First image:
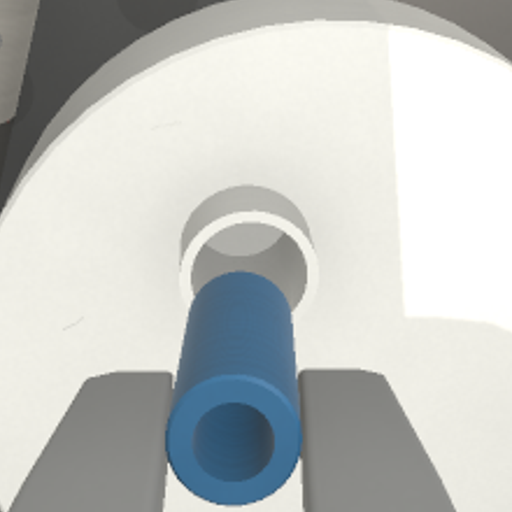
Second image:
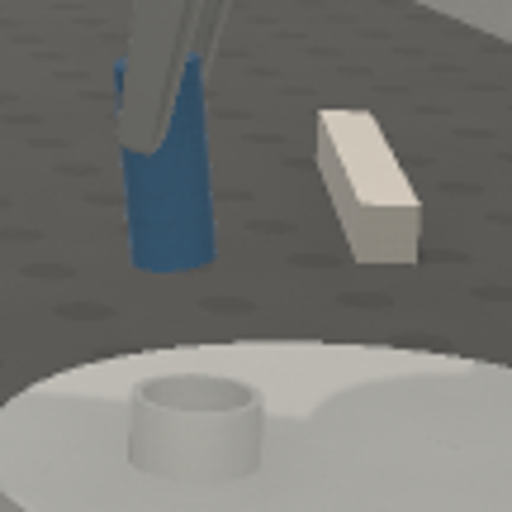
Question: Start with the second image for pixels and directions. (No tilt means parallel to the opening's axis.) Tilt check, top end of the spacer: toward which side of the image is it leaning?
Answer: Left

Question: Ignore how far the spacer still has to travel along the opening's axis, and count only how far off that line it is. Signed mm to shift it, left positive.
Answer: -4 mm

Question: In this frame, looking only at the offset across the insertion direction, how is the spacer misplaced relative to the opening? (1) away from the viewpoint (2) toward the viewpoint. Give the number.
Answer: 2

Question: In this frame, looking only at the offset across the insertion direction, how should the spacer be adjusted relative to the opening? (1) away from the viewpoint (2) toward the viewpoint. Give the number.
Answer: 1

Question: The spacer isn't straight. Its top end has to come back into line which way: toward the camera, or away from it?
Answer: away
